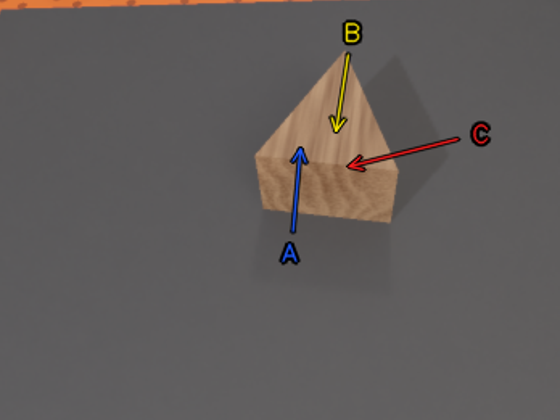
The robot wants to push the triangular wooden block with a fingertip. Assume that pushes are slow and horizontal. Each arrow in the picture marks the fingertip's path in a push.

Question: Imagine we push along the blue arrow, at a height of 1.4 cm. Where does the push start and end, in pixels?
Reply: From (293, 231) to (300, 149)

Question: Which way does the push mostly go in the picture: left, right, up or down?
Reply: up

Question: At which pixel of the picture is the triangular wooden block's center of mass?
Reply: (332, 150)

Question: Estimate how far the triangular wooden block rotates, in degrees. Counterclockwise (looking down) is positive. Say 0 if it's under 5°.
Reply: -30
